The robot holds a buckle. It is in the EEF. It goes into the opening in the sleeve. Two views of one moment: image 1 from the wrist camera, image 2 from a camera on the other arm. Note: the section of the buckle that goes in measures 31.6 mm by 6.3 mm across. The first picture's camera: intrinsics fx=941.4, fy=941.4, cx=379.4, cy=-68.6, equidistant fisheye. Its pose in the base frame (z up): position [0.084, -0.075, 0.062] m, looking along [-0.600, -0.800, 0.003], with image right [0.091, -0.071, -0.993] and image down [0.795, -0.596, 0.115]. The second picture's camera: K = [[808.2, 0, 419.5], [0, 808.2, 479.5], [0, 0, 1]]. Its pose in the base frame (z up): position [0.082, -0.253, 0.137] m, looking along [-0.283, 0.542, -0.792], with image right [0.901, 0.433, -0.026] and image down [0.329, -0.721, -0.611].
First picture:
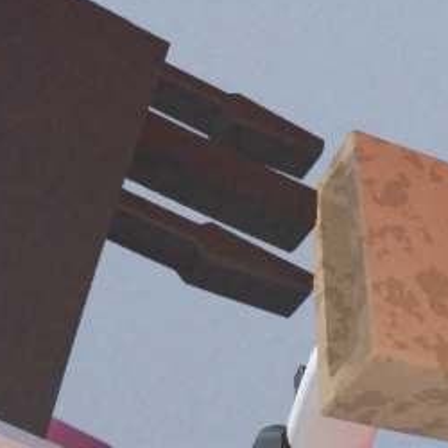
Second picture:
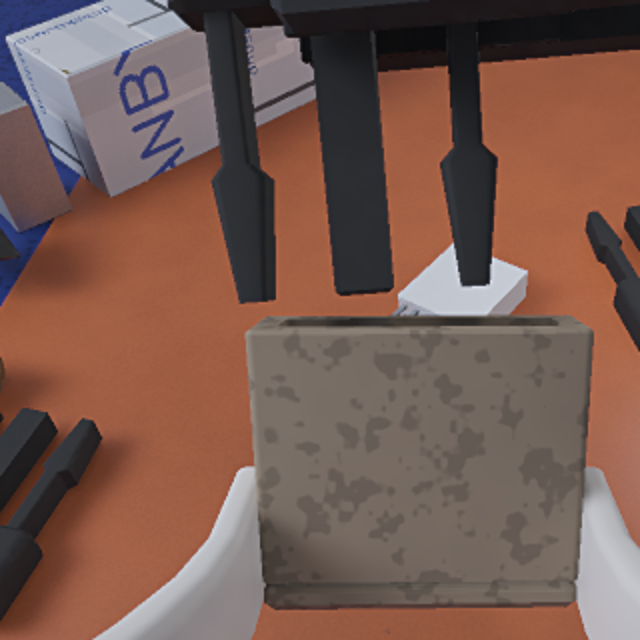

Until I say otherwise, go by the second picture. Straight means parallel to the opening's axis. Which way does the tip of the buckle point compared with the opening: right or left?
Right
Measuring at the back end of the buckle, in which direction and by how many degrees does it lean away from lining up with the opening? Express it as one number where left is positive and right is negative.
+3.9°
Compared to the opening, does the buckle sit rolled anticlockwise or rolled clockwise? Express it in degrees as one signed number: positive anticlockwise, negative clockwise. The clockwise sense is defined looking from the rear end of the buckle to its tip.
-2.3
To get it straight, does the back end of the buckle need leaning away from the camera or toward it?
Toward the camera
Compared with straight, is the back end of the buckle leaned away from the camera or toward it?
Away from the camera
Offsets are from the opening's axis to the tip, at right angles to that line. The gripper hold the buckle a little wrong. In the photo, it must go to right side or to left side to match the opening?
Right side
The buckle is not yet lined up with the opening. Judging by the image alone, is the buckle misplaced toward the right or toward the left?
Toward the left
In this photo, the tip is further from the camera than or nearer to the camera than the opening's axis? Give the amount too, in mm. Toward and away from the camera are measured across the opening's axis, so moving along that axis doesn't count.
Nearer, 0.8 mm
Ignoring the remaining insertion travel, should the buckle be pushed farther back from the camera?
Yes.
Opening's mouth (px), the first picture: [336, 260]
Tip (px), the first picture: [307, 223]
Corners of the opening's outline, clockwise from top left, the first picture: [343, 156], [359, 345], [329, 382], [319, 193]
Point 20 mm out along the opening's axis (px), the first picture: [184, 210]
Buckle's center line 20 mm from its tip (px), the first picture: [165, 157]
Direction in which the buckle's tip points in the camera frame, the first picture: [0.85, 0.47, 0.23]
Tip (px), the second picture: [366, 293]
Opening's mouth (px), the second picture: [419, 322]
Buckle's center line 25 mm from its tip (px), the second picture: [345, 57]
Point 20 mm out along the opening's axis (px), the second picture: [418, 139]
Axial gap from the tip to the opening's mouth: 3.4 mm
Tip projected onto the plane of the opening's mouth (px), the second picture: [366, 323]
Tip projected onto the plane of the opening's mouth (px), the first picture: [331, 231]
